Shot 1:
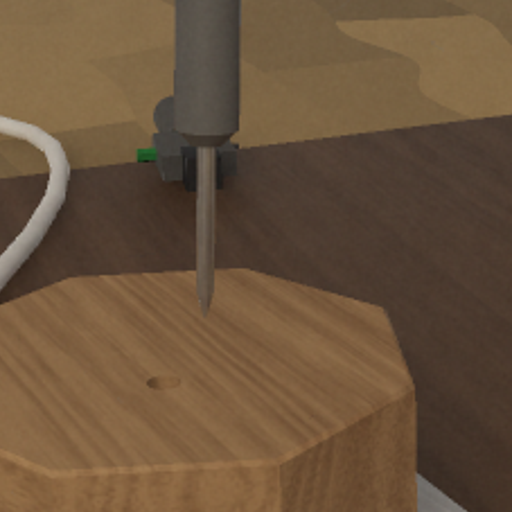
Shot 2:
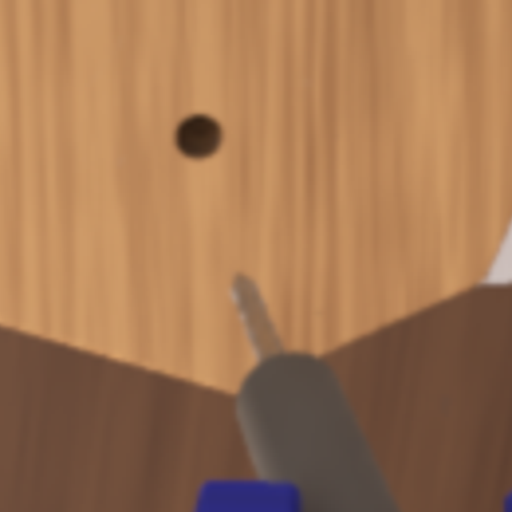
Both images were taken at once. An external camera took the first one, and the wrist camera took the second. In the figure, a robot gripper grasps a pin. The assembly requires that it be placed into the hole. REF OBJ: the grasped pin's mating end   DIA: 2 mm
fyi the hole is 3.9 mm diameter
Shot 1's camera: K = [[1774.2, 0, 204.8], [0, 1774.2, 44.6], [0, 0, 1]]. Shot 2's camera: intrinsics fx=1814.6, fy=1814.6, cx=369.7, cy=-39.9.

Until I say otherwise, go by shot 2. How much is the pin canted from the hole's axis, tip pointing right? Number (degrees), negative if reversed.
-4.1
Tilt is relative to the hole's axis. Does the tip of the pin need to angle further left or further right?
Further right
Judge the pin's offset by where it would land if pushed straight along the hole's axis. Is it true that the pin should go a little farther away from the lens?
No
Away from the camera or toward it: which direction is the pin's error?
Away from the camera.
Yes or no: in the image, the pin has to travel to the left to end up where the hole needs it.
Yes
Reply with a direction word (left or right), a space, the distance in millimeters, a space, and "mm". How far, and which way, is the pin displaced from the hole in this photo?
right 1 mm
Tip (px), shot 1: x=204, y=317
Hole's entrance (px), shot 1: x=164, y=382
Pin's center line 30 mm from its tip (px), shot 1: x=207, y=46
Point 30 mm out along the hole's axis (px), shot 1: x=151, y=127
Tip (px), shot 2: x=237, y=273
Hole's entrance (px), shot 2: x=198, y=137
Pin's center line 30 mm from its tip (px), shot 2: x=316, y=467
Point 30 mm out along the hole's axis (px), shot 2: x=232, y=302
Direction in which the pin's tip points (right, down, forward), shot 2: [-0.23, -0.23, 0.94]
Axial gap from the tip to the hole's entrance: 10 mm
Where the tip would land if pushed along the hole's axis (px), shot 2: x=226, y=220
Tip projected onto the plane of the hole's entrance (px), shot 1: x=208, y=402
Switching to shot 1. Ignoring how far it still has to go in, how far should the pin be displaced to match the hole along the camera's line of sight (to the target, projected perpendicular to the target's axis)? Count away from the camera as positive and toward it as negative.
+6 mm
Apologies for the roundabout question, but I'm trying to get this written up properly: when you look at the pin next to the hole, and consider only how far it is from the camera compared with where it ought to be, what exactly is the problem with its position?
It's too close to the camera
